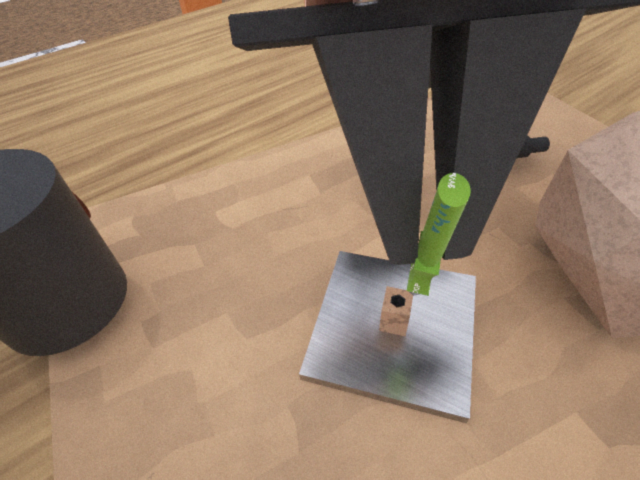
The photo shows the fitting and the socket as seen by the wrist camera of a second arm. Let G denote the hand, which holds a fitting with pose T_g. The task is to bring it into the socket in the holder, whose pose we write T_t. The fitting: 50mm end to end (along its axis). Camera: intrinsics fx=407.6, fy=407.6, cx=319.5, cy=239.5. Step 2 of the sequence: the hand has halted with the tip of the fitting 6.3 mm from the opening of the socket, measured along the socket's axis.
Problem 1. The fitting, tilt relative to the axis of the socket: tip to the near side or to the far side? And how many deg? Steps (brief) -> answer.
Tip at (414,290)
50 mm back along its center line: (454,189)
If it were straight, that would be at (441,168)
The difference has a component of 17.3 px to the near side
At about 2.74 px/mm, that's 17.3 / 2.74 = 6.3 mm
Its tail end leans asin(6.3 / 50) = 7° that way, so its tip points to the far side
Final answer: far side, 7°
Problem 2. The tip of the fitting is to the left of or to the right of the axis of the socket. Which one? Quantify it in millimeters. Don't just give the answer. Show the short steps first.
Tip at (414,290), socket at (398,300)
Gap along the axis ≈ 6.3 mm
Pushed straight in, it lands at (412,300)
Its miss has a component of 13.7 px right
Scale that way ≈ 3.02 px/mm
Offset = 13.7 / 3.02 = 4.5 mm
Final answer: right, 4.5 mm
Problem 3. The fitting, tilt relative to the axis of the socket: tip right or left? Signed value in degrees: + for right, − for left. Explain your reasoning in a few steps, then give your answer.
Tip at (414,290)
50 mm back along its center line: (454,189)
If it were straight, that would be at (441,168)
The difference has a component of 15.9 px right
At about 4.49 px/mm, that's 15.9 / 4.49 = 3.5 mm
Its tail end leans asin(3.5 / 50) = 4° that way, so its tip points left
Final answer: -4
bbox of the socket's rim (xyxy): [391, 295, 404, 306]
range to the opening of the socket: 14.3 cm
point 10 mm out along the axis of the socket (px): (401,283)
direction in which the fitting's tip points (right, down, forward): [0.01, 0.55, 0.83]
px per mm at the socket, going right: 3.0
